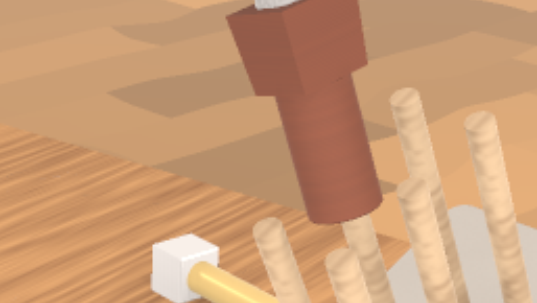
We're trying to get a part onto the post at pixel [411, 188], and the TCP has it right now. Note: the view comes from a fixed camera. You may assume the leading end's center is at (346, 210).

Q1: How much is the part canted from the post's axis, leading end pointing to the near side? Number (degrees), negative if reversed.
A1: 22.2

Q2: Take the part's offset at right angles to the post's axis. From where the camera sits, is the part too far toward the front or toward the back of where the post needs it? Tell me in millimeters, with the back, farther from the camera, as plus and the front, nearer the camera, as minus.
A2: -3.1 mm

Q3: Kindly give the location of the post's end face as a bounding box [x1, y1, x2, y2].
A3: [396, 177, 427, 199]

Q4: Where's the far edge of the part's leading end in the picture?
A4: (343, 199)

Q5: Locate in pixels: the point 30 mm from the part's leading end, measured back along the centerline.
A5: (296, 24)

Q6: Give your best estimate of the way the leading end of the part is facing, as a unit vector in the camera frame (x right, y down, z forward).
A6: [0.28, 0.88, 0.39]

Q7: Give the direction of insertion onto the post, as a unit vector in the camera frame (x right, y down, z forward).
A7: [0.29, 0.65, 0.70]

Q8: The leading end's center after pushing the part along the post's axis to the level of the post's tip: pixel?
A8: (349, 220)

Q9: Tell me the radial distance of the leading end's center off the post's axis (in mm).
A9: 11.3 mm
